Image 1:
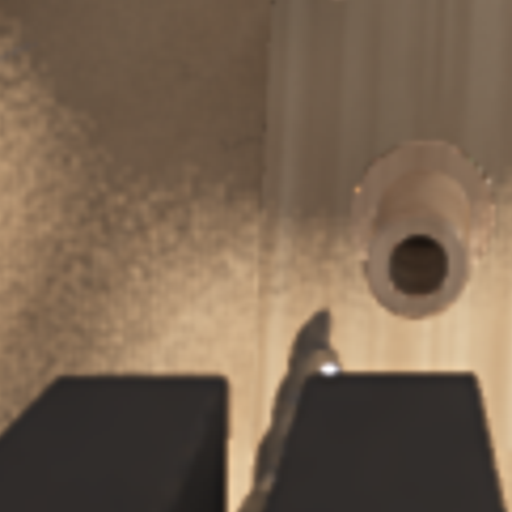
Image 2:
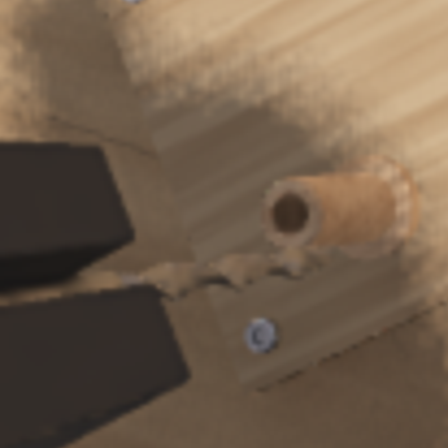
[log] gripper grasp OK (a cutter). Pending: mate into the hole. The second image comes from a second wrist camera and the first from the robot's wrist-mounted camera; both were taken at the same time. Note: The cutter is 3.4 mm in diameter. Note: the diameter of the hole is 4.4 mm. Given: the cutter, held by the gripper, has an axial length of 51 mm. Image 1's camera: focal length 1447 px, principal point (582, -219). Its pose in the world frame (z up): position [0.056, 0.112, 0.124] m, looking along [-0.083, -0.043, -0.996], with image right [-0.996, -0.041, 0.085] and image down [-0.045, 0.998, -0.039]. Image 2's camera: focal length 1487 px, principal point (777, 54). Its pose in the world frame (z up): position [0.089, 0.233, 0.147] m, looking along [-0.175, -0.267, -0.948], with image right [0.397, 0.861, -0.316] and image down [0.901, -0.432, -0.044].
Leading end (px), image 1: (320, 332)
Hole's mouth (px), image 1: (418, 266)
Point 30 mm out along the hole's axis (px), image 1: (401, 438)
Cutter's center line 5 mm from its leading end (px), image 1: (313, 358)
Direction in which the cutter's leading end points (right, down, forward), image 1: [-0.08, 0.04, 1.00]
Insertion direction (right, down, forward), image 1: [-0.08, 0.04, 1.00]
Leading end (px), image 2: (320, 260)
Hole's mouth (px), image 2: (289, 214)
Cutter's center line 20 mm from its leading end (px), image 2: (180, 280)
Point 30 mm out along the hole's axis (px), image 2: (64, 235)
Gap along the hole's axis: 3.1 mm
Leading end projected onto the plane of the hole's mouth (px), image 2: (339, 258)
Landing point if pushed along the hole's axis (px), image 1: (325, 317)
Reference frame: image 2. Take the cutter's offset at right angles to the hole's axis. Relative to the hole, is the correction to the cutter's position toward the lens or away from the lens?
Away from the lens
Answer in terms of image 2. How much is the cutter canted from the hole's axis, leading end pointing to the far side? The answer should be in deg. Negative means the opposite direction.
0
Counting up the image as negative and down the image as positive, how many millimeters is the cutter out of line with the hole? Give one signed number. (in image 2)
+5.0 mm
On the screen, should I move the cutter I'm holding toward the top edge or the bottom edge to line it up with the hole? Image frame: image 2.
top
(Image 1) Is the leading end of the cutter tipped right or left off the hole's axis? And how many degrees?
0°
